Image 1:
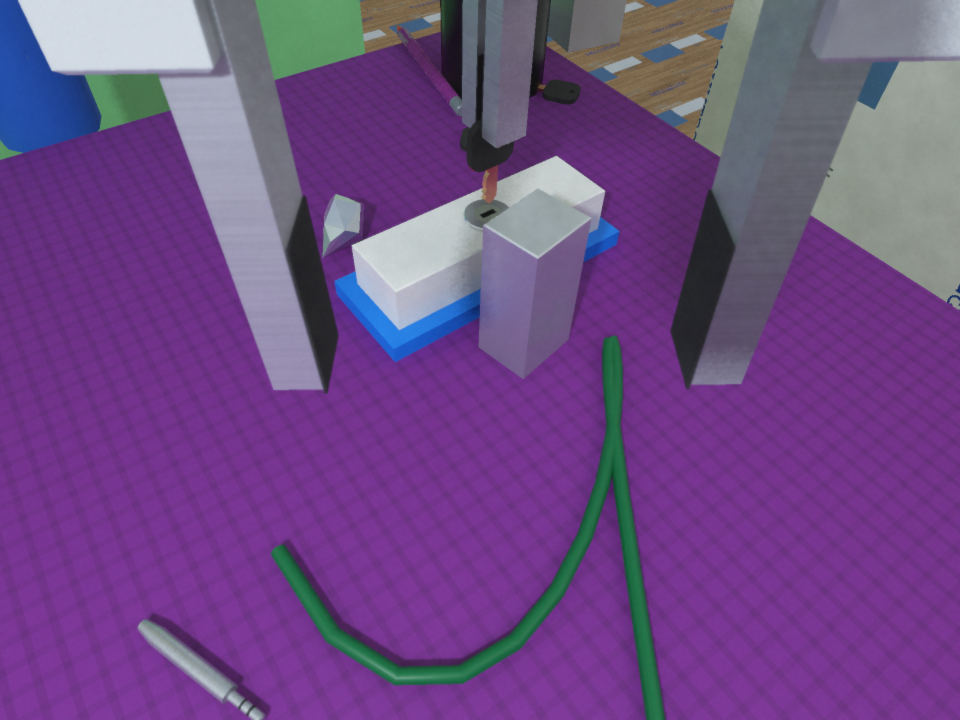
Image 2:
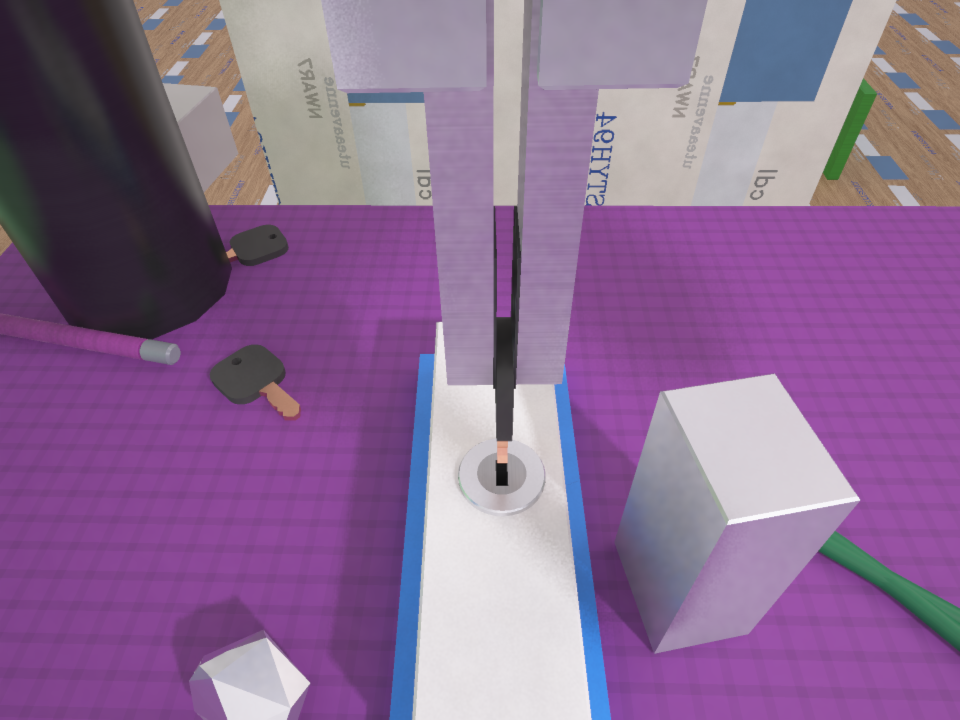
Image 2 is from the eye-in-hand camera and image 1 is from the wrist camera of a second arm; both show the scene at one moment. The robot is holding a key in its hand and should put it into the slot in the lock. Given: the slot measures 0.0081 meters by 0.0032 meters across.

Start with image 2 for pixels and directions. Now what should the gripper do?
It's lined up and straight, so slide it straight in.
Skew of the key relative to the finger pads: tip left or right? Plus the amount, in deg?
0 degrees
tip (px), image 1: [488, 201]
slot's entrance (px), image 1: [488, 213]
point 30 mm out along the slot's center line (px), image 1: [490, 159]
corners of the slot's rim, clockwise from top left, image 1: [479, 214], [492, 208], [496, 212], [483, 218]
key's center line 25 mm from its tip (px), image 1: [490, 155]
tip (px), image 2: [502, 458]
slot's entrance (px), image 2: [501, 472]
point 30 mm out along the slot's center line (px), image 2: [503, 403]
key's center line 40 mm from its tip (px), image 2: [503, 353]
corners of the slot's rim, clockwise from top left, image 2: [495, 460], [507, 460], [508, 485], [496, 486]
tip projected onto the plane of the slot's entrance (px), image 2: [501, 473]
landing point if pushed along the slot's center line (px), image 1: [487, 213]
